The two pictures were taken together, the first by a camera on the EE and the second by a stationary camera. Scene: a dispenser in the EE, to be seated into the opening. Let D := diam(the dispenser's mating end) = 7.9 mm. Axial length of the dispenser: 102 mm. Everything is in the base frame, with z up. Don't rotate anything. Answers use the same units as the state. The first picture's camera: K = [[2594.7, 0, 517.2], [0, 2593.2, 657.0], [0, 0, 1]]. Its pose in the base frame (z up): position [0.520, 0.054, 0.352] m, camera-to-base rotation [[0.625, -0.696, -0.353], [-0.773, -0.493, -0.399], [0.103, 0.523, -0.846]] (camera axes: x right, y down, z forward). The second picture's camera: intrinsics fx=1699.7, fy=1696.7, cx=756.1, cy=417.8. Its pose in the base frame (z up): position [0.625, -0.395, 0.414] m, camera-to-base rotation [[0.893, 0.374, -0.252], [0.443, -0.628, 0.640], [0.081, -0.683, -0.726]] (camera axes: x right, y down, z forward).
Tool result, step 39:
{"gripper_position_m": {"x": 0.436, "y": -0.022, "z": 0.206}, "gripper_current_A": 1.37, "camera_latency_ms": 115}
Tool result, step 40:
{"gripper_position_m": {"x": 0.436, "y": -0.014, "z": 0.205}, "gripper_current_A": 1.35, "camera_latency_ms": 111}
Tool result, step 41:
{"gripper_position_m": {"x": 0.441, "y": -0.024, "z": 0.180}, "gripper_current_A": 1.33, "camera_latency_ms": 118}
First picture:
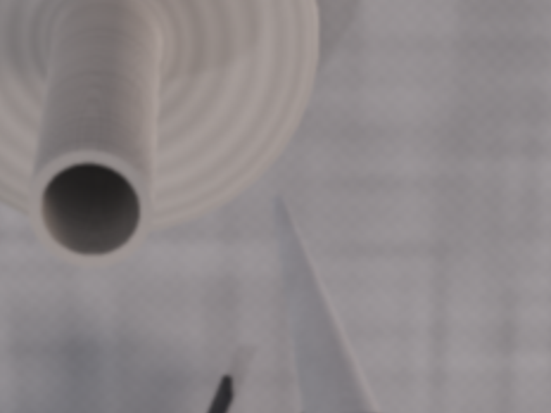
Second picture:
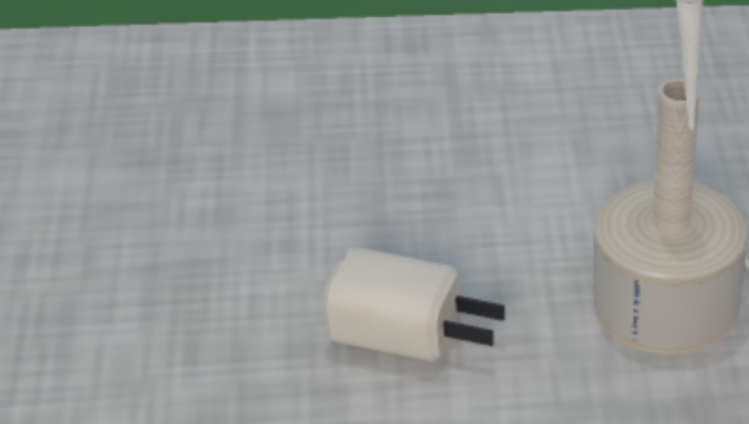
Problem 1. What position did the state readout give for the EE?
{"x": 0.441, "y": -0.024, "z": 0.180}

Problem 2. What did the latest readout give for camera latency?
118 ms

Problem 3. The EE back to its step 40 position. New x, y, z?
{"x": 0.436, "y": -0.014, "z": 0.205}

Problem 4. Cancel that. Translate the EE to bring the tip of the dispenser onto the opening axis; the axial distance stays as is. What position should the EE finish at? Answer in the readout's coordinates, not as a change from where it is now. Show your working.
Now at {"x": 0.441, "y": -0.024, "z": 0.180}
Move by {"x": -0.012, "y": 0.015, "z": 0.000}
x: 0.441 - 0.012 = 0.429
y: -0.024 + 0.015 = -0.009
z: 0.180 + 0.000 = 0.180
So: {"x": 0.429, "y": -0.009, "z": 0.180}

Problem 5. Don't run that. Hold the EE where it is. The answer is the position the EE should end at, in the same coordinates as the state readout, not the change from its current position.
{"x": 0.441, "y": -0.024, "z": 0.180}
